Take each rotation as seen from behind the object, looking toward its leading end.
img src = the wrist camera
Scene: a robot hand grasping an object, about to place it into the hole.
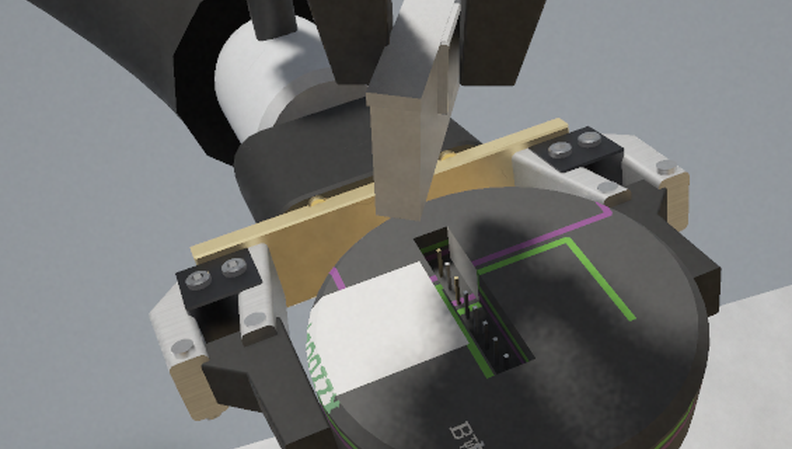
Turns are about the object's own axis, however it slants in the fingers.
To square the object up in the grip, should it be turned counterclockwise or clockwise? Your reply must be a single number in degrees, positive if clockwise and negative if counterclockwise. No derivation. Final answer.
-11
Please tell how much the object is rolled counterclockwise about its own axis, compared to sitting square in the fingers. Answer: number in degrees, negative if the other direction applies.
-11
